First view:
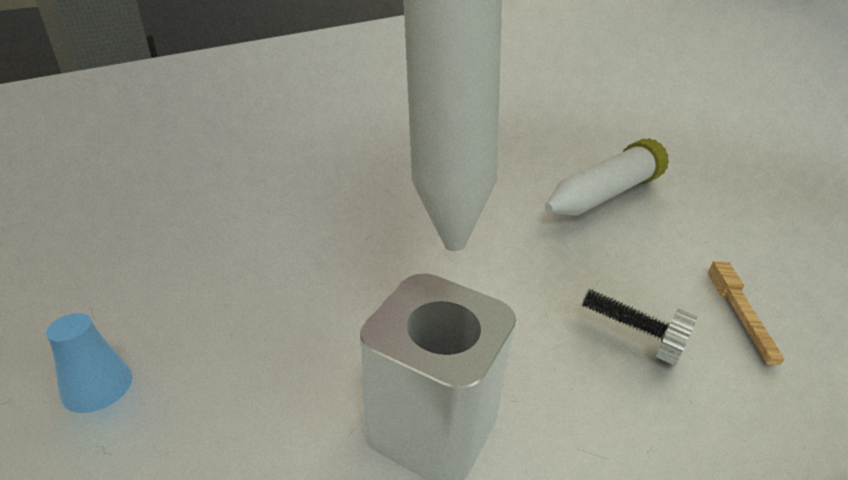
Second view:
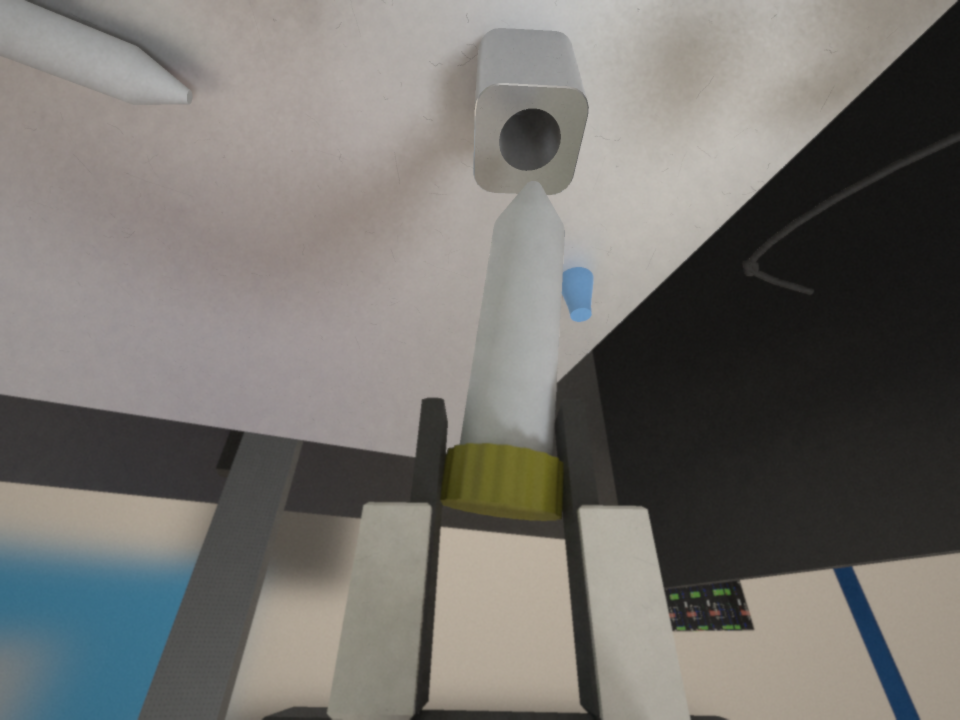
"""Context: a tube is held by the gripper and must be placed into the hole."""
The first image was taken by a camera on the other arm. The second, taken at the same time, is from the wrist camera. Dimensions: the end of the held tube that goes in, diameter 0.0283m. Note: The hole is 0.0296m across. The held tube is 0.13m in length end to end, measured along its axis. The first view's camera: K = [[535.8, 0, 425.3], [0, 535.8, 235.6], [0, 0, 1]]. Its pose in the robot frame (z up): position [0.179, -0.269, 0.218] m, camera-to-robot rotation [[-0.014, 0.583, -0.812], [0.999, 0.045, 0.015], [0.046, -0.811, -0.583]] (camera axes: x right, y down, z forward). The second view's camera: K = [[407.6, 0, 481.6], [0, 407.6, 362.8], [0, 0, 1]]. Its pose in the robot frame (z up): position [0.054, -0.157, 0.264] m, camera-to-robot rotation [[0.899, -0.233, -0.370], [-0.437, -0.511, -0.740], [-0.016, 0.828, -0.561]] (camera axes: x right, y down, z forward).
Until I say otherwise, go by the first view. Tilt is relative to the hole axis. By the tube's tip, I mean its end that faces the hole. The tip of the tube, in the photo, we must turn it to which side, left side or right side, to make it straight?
left

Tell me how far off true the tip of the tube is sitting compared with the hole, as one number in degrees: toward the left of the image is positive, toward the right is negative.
-5°
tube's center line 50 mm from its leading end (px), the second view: [523, 283]
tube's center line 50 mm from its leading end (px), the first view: [453, 104]
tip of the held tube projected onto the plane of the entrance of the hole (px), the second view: [528, 139]
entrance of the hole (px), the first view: [443, 326]
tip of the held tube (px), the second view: [533, 187]
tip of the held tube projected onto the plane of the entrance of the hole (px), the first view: [447, 326]

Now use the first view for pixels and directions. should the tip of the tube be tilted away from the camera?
yes

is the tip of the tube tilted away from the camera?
no
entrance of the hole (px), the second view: [529, 141]
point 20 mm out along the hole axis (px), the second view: [531, 164]
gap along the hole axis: 39.8 mm
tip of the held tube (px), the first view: [454, 246]
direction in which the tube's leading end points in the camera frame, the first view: [0.03, 0.90, 0.44]
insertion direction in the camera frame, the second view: [0.02, -0.83, 0.56]
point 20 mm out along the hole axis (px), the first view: [447, 288]
